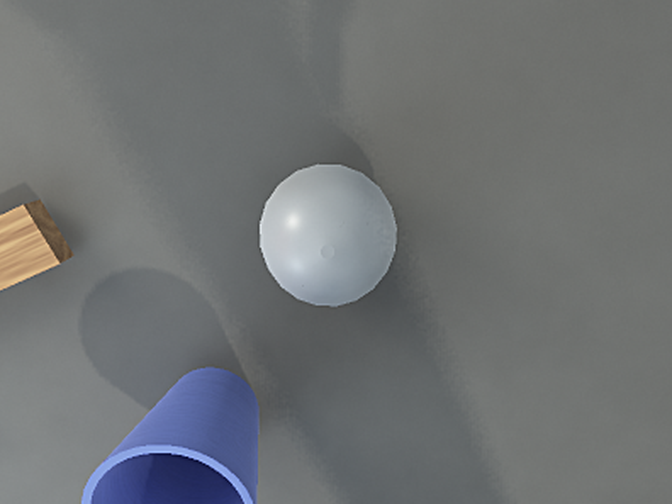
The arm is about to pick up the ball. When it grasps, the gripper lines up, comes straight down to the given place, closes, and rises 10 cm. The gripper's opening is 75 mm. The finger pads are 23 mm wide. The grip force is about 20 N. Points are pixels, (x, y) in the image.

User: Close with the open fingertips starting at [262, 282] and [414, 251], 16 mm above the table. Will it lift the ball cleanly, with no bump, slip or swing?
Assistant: Yes.
